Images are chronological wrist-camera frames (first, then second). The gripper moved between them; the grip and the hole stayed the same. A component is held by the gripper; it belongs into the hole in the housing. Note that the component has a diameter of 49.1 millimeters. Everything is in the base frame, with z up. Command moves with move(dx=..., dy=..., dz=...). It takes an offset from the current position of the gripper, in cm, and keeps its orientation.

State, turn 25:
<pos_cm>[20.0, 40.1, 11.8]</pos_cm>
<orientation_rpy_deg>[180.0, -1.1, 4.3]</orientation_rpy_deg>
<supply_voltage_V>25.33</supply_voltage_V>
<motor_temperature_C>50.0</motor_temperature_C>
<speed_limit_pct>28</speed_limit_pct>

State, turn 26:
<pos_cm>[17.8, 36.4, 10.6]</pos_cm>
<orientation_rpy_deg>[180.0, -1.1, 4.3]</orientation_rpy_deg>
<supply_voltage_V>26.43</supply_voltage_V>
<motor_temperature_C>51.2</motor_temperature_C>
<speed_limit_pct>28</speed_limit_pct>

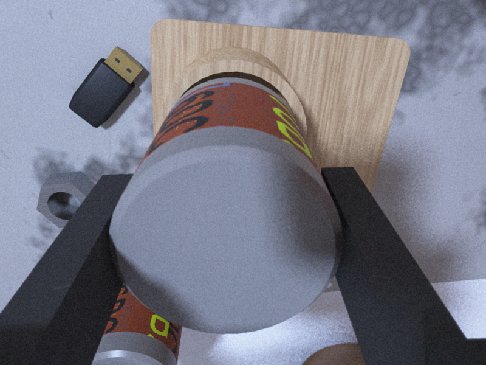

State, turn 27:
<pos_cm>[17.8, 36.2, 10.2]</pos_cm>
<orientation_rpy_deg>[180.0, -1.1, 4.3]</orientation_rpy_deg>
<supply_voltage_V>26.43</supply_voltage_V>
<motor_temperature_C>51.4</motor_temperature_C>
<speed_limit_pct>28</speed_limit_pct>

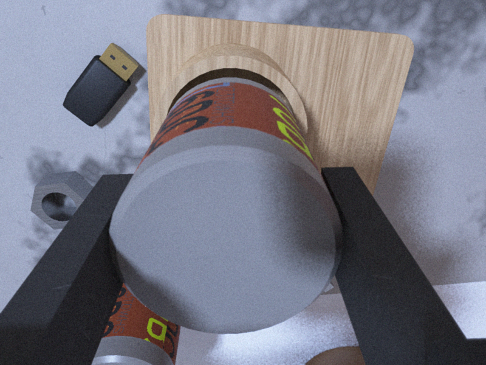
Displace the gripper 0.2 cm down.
move(dx=0.0, dy=0.0, dz=-0.2)
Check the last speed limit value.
28%
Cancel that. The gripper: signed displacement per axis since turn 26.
[0.0, -0.2, -0.4]
